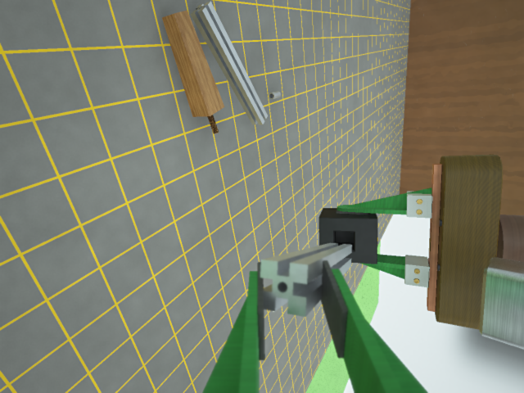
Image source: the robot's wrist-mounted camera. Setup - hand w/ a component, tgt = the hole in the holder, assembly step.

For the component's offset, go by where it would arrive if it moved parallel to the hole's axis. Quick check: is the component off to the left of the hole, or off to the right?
It's off to the left.
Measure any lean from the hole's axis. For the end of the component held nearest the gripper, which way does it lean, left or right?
left
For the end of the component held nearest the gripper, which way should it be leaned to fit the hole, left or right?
right
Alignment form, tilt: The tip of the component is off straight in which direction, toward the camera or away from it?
The tip is off straight by 15° away from the camera.
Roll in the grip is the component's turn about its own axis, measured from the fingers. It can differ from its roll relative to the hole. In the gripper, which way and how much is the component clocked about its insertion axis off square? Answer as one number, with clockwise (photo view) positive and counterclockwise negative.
5°
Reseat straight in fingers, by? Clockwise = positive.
-5°
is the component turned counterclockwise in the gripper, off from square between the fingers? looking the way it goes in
no
